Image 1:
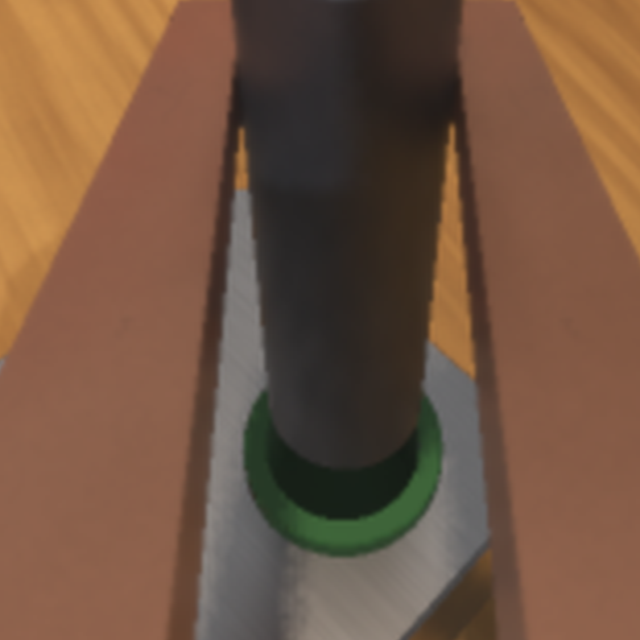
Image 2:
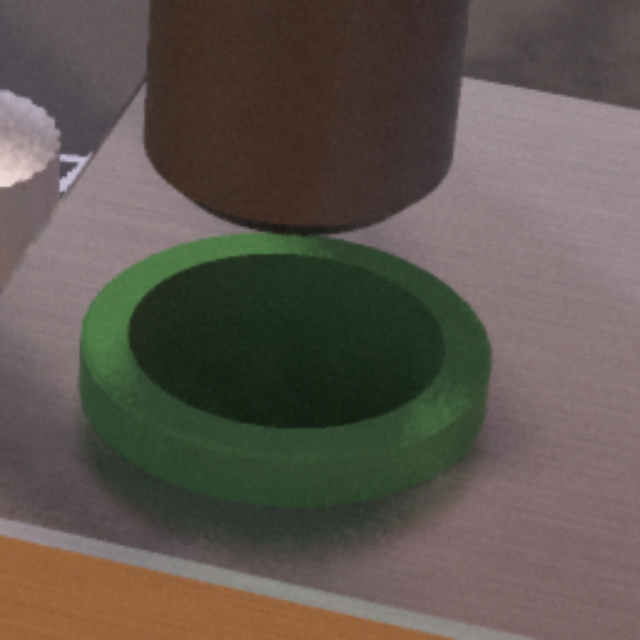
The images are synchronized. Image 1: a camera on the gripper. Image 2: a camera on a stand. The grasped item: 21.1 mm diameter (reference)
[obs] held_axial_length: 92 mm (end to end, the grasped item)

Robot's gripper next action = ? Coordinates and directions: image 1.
It's lined up and straight, so push it straight in.
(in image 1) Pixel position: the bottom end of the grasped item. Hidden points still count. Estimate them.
(345, 399)
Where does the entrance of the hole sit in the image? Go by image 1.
(342, 441)
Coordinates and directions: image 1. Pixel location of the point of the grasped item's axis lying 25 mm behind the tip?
(345, 305)
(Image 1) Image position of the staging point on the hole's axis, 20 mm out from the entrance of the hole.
(342, 377)
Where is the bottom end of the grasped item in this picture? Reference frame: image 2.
(295, 169)
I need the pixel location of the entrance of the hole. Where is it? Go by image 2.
(286, 338)
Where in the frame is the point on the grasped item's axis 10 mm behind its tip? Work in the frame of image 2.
(306, 36)
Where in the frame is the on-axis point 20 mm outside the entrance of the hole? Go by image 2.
(307, 84)
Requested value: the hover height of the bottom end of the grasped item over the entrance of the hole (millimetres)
13.6
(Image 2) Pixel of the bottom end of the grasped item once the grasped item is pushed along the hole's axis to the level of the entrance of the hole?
(282, 339)
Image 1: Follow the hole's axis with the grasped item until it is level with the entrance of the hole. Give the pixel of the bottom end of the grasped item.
(345, 441)
